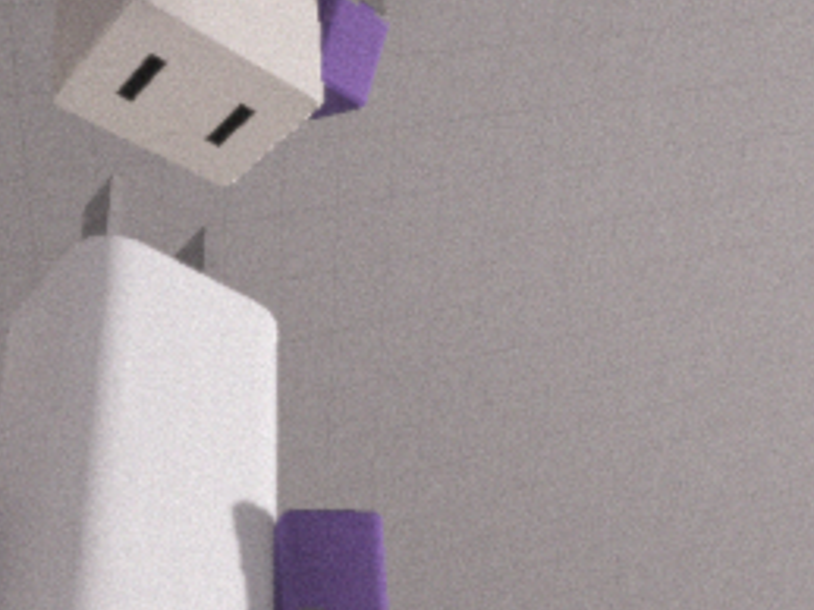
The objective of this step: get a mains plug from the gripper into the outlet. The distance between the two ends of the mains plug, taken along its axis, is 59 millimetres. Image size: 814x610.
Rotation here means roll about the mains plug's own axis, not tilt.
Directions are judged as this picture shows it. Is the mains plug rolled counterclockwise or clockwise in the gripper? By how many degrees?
Clockwise, 31.6°

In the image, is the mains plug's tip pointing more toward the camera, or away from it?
Away

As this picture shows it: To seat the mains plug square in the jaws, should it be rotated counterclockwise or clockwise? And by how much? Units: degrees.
Counterclockwise, 31.6°

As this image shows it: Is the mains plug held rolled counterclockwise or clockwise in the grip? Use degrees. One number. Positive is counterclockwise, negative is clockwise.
-31.6

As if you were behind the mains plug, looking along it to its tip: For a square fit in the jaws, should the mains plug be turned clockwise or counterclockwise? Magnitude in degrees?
Counterclockwise, 31.6°
